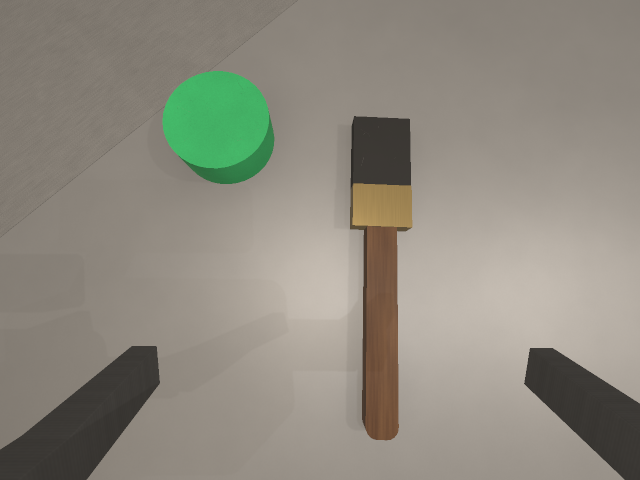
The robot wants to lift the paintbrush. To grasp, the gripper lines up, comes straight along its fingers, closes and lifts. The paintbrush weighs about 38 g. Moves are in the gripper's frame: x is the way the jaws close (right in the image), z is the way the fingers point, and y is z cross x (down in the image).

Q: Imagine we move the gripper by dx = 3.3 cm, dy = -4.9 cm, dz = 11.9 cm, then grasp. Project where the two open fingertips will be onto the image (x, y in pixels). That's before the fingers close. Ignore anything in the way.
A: (299, 183) and (459, 186)

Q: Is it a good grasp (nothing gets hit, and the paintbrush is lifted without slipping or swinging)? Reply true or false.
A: true

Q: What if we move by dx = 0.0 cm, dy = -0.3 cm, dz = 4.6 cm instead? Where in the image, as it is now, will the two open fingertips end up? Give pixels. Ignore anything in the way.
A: (212, 294) and (453, 297)

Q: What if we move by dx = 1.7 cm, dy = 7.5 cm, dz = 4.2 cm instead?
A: (255, 460) and (476, 459)
